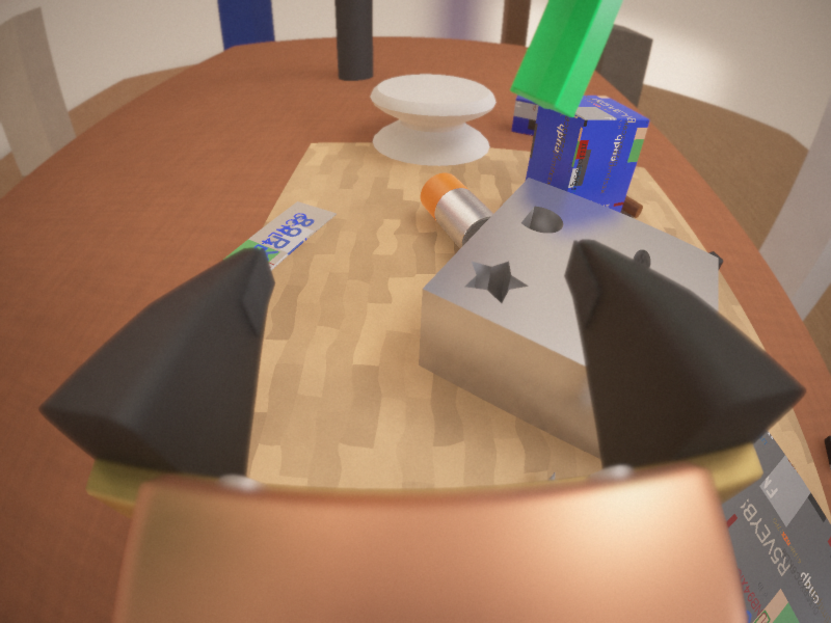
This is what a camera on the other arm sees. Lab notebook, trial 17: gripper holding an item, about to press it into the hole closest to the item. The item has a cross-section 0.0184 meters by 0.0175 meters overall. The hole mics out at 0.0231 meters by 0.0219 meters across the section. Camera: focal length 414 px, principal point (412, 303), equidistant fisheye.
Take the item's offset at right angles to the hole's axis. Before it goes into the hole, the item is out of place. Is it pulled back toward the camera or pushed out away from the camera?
Pulled back

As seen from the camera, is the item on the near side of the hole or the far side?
near

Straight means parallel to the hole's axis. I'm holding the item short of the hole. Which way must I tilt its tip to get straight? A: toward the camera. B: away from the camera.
B

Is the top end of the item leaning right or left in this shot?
Right.

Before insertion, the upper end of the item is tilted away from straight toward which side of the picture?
Right

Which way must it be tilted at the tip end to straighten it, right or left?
right

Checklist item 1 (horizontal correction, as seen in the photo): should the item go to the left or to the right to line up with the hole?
Left

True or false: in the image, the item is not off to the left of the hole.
True
